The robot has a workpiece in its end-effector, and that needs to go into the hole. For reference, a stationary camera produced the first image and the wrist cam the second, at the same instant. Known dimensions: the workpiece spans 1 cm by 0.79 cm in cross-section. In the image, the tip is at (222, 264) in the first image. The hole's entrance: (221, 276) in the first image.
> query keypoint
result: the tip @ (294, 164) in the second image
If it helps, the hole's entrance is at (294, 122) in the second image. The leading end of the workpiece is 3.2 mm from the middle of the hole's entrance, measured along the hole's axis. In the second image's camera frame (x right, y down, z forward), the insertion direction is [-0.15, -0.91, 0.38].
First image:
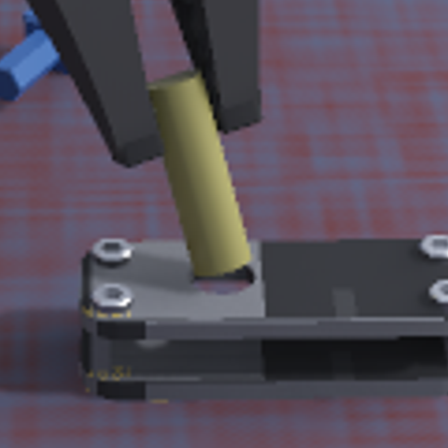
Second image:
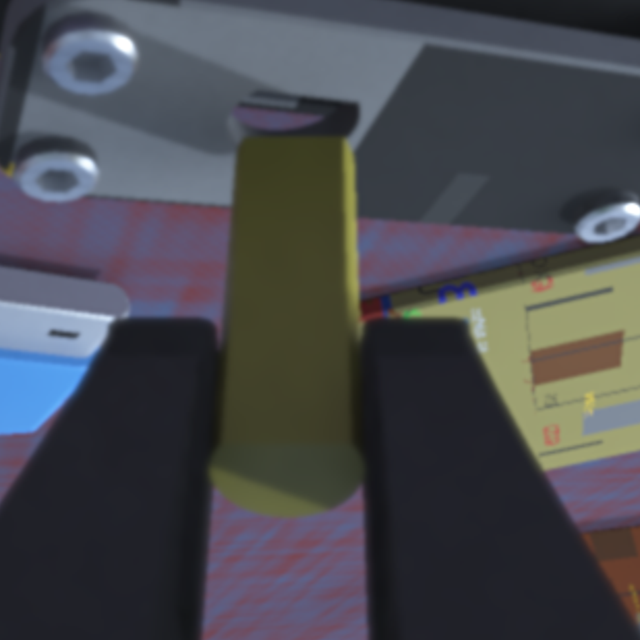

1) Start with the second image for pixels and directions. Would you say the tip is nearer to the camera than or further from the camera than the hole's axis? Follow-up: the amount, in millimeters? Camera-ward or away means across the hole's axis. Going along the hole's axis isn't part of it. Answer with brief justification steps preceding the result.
The second image: tip at (294, 164), hole at (294, 122)
The first image: tip at (222, 264), hole at (221, 276)
Let g be the gap along the axis, d the offset away from the second image's camera, and s the offset to the right in the second image
s ≈ -0.6 mm
In the second image it looks 3.4 mm out along the axis: 0.81 g + 0.58 d = 3.4
In the first image it looks 1.9 mm out along the axis: 0.85 g - 0.47 d + 0.26 s = 1.9
Solving: g = 3.2 mm, d = 1.4 mm
So: further, 1.4 mm
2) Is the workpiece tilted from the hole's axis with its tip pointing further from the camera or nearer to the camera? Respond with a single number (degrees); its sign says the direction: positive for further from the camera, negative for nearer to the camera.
+20
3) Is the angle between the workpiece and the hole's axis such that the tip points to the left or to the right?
right
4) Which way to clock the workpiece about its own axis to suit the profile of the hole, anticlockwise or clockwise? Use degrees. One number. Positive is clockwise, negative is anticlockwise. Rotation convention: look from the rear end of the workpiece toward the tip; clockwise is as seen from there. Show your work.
Across its tip, its midline runs from (235, 164) to (353, 164)
Matched to the hole, that would run from (237, 148) to (349, 181)
So it's rolled about 20° anticlockwise
So: +20
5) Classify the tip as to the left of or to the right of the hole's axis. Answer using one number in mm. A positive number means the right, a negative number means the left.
-0.6
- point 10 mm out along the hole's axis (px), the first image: (222, 225)
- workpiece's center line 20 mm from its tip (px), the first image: (191, 153)
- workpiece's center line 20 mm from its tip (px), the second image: (290, 332)
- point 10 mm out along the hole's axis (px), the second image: (311, 224)
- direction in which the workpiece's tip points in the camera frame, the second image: [0.00, -0.74, 0.67]
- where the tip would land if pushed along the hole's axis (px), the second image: (288, 133)
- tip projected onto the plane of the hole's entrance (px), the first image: (222, 280)
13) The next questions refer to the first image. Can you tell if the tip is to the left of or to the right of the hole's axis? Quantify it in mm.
right, 0.2 mm
